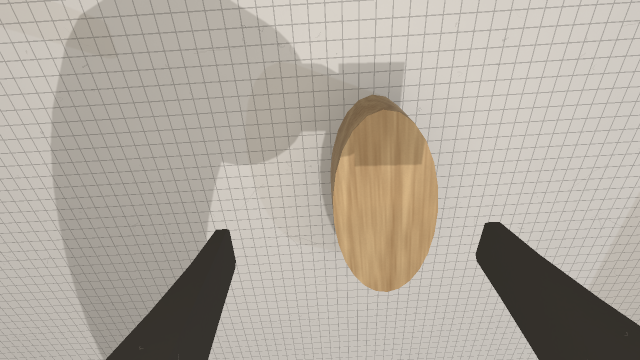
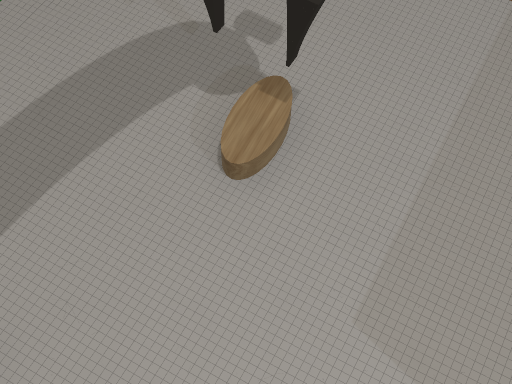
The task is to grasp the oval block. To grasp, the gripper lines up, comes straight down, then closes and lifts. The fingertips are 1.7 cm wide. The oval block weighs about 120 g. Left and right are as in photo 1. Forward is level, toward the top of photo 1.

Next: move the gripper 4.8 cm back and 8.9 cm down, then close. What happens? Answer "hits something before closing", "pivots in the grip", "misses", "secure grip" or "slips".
hits something before closing
